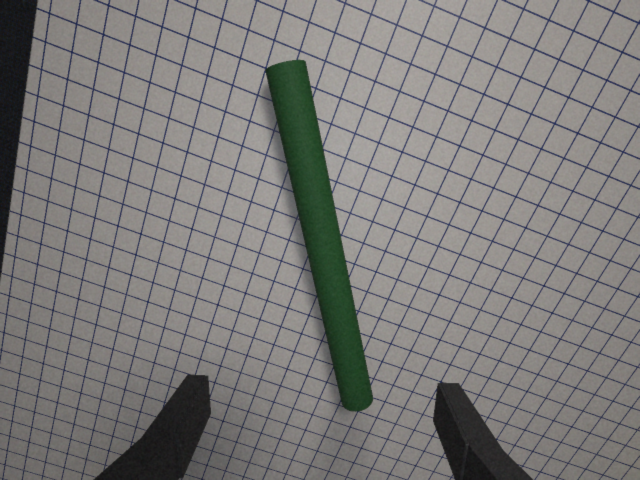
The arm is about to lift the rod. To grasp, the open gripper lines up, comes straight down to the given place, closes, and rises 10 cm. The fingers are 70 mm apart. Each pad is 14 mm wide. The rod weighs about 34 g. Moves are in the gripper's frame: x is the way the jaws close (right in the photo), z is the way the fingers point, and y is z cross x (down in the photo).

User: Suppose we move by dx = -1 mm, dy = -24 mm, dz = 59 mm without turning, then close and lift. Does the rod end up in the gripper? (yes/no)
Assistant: no

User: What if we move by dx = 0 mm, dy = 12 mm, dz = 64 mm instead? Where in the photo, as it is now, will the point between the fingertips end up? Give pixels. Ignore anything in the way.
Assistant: (323, 328)

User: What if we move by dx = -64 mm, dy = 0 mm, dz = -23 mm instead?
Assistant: (65, 455)
